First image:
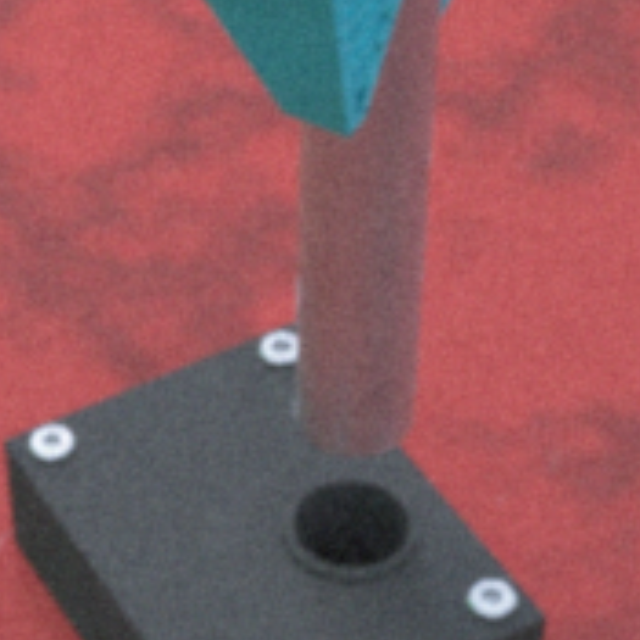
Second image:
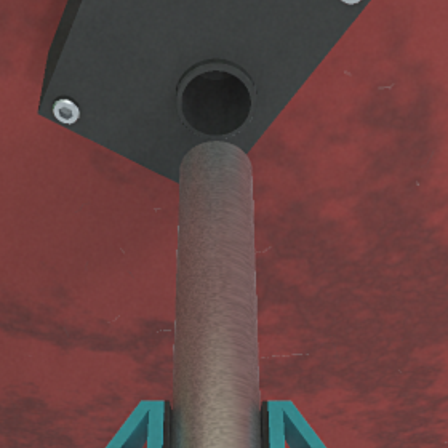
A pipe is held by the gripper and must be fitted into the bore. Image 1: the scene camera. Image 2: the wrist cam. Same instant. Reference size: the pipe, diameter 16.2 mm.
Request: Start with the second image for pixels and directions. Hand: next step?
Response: It's lined up and straight, so guide it straight in.
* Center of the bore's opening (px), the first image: x=351, y=523
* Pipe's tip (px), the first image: x=354, y=414
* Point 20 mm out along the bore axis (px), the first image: x=354, y=426
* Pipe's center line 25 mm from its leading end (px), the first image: x=360, y=279
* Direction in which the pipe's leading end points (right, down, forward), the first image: [0.05, 0.67, 0.74]
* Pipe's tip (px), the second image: x=216, y=172
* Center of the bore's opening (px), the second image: x=216, y=104
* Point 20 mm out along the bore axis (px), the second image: x=215, y=165
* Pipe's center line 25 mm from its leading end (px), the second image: x=216, y=260
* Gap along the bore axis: 22 mm
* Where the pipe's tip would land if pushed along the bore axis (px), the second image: x=216, y=104
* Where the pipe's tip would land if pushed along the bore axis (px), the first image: x=350, y=523
